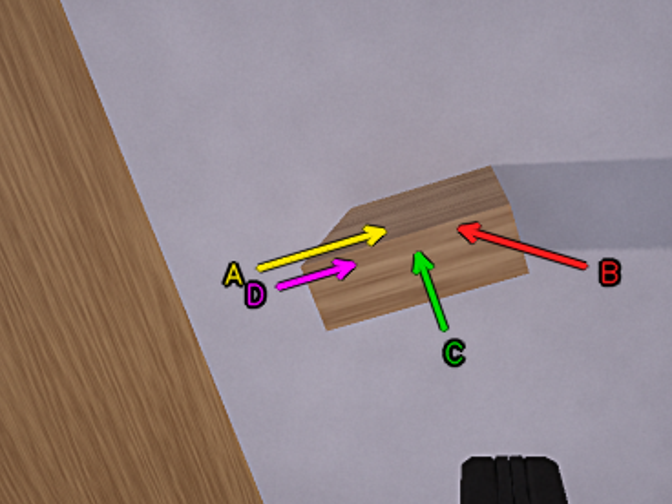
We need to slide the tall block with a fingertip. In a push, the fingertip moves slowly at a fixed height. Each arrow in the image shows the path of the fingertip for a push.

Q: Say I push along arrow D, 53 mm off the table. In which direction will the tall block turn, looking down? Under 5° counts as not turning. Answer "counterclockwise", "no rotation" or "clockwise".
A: no rotation
